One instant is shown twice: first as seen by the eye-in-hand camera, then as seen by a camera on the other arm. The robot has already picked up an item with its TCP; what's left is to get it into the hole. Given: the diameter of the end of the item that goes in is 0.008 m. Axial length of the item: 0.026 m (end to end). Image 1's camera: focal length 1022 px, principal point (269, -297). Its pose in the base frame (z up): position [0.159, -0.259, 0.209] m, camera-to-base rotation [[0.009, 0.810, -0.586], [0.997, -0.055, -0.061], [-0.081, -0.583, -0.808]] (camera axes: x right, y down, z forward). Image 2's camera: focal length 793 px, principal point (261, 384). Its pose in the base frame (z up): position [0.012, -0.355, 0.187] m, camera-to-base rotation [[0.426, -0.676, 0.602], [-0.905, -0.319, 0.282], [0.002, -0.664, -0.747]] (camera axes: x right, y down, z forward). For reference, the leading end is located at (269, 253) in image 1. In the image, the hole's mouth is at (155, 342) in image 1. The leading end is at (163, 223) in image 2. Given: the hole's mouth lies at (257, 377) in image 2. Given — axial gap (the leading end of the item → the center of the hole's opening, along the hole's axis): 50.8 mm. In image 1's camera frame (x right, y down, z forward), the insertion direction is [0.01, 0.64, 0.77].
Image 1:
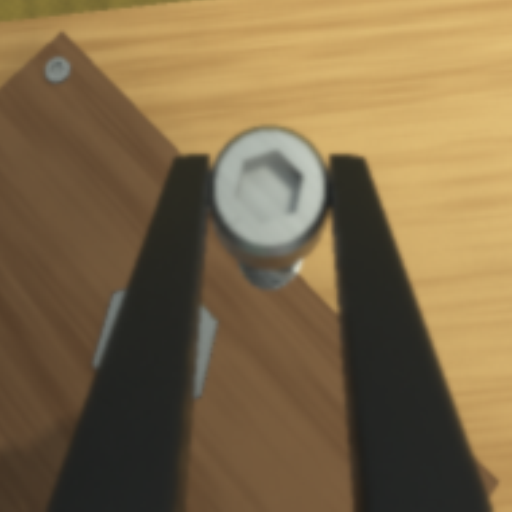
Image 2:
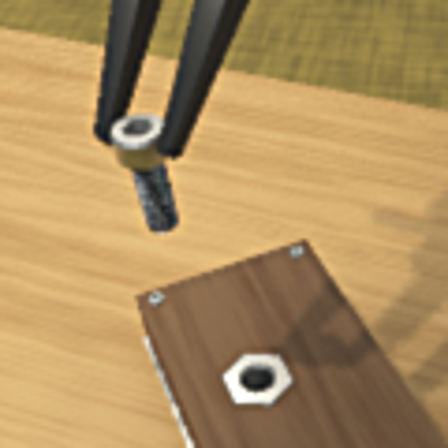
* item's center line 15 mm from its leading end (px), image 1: (269, 217)
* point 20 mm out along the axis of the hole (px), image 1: (140, 318)
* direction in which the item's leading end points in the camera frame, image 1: [0.00, 0.66, 0.75]
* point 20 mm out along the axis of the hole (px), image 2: (250, 328)
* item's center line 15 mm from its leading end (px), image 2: (149, 171)
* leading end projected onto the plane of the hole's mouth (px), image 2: (196, 364)
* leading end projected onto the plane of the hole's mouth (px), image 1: (273, 328)

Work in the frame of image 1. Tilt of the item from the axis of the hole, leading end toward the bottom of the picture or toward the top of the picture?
down

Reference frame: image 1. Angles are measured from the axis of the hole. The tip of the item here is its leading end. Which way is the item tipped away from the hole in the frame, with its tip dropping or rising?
dropping

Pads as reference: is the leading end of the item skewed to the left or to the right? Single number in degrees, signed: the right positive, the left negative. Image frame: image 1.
0

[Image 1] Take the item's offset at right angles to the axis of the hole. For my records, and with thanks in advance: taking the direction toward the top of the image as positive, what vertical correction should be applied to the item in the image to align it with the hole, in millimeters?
-1.8 mm

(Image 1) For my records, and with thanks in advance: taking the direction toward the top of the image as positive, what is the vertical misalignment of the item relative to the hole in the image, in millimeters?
+1.8 mm

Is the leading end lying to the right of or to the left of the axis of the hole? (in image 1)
right

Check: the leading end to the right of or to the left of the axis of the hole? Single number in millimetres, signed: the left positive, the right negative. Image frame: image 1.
-18.5

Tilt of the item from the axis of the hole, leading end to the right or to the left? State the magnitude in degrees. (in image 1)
1 degree left
